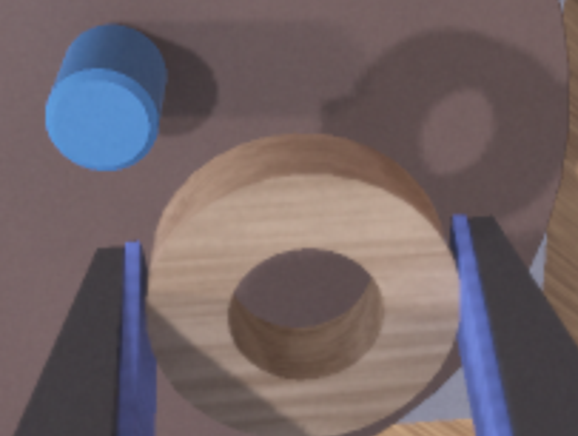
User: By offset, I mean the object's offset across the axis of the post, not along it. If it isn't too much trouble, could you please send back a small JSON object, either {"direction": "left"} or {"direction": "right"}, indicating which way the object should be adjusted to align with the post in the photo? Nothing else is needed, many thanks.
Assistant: {"direction": "left"}
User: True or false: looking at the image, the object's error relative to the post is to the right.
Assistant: True
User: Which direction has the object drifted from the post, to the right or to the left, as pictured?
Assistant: It has drifted to the right.
